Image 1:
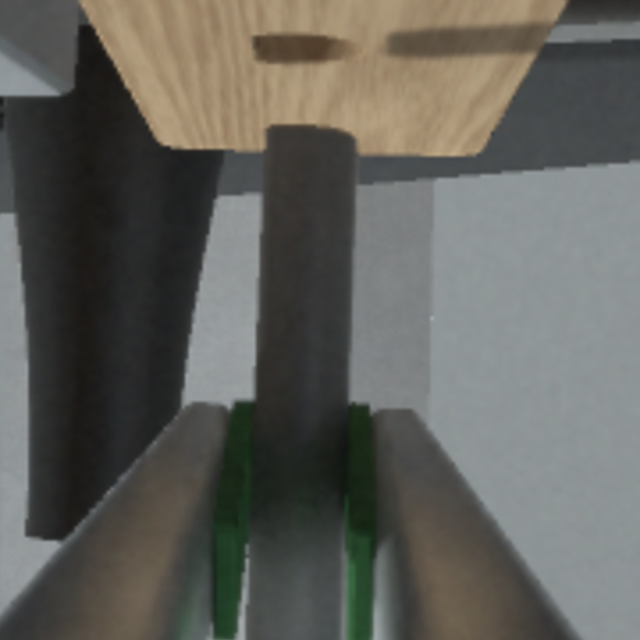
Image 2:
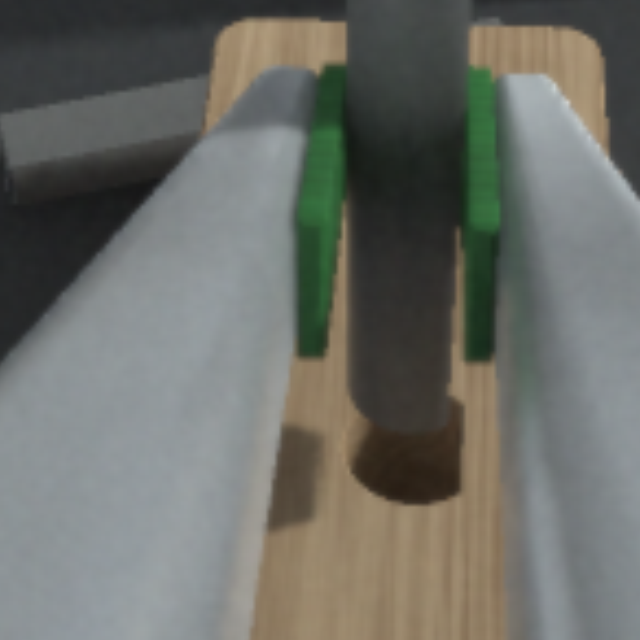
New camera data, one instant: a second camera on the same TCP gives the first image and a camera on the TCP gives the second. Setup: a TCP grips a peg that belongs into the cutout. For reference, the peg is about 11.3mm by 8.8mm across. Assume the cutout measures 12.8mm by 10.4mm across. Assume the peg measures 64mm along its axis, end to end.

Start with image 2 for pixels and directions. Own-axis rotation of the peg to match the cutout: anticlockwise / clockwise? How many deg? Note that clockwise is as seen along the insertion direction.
0 degrees
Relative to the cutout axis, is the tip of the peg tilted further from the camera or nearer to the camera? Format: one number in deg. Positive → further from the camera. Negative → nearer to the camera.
0
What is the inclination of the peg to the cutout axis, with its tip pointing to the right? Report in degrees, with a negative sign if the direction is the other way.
0
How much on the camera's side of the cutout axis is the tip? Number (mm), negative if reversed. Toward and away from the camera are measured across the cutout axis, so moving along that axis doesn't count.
-0.6
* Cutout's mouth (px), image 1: [297, 50]
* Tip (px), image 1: [299, 134]
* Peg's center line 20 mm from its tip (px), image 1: [291, 341]
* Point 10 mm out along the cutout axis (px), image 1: [294, 152]
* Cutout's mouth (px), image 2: [415, 446]
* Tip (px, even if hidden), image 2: [411, 386]
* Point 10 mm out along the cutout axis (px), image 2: [417, 378]
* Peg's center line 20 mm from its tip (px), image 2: [416, 233]
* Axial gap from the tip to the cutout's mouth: 8.1 mm
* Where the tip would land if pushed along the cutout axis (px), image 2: [410, 440]
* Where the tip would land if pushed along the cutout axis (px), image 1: [302, 52]
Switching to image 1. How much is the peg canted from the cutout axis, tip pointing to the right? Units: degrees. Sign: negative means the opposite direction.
0
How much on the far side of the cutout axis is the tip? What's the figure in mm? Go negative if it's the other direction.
+0.6
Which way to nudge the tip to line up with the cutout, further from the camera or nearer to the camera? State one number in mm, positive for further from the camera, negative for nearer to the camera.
-0.6
